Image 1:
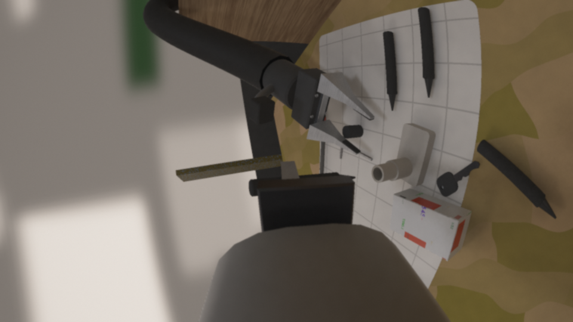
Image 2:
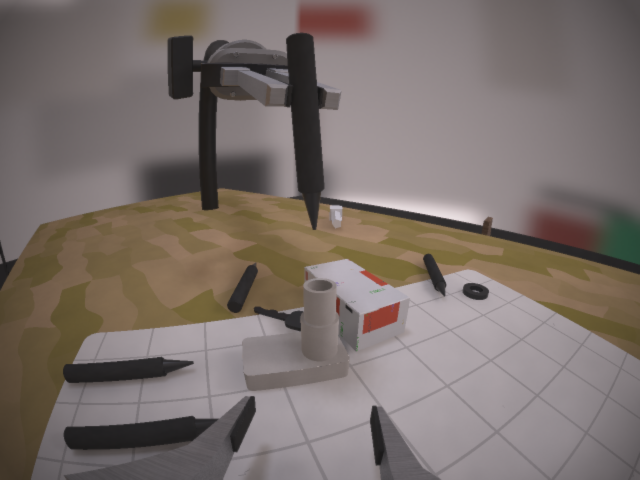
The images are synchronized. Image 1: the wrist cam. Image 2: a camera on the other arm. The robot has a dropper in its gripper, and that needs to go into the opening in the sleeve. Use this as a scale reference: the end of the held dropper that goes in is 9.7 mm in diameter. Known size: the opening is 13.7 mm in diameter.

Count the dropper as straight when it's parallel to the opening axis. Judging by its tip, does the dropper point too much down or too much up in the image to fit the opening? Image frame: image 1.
down

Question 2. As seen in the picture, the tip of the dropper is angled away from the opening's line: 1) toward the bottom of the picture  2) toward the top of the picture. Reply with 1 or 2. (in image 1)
1

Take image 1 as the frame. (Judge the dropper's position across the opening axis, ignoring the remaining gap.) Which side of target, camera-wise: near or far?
Near.

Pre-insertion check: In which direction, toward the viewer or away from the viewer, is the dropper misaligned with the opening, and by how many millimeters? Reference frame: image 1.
Toward the viewer, 2.5 mm

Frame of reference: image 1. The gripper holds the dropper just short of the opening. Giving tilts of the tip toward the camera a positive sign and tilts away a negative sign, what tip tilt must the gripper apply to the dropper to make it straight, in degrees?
+2°

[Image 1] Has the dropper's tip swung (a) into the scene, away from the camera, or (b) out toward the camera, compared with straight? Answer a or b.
a

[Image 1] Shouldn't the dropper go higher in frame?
No

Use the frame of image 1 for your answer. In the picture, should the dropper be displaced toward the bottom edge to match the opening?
Yes
